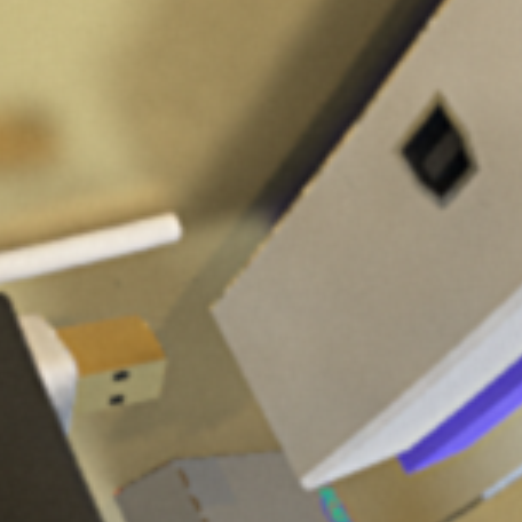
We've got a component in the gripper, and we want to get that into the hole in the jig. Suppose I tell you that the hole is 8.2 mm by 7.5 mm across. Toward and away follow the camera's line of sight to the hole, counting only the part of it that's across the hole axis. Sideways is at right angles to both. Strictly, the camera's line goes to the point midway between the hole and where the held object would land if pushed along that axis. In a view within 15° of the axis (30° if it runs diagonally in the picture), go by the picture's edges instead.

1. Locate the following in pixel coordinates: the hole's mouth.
(437, 154)
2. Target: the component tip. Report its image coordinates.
(148, 359)
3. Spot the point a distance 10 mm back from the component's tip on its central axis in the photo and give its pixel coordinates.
(68, 375)
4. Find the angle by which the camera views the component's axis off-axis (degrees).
63°
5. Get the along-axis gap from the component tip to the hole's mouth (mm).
19.1 mm
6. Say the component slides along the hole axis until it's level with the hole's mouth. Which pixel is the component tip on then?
(282, 323)
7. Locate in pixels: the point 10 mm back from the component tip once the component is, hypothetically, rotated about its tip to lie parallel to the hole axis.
(70, 377)
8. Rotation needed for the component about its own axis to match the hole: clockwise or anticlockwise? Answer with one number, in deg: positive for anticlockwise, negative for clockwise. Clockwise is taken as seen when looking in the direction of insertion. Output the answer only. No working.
-26
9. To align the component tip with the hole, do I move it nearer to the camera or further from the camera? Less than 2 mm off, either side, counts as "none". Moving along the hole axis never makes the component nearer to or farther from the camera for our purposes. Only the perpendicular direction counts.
nearer
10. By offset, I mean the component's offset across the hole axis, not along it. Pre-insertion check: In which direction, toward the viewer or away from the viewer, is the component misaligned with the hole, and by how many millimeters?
Away from the viewer, 33.1 mm
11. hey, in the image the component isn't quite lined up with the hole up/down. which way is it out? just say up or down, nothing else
down
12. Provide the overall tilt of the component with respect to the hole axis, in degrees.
3°
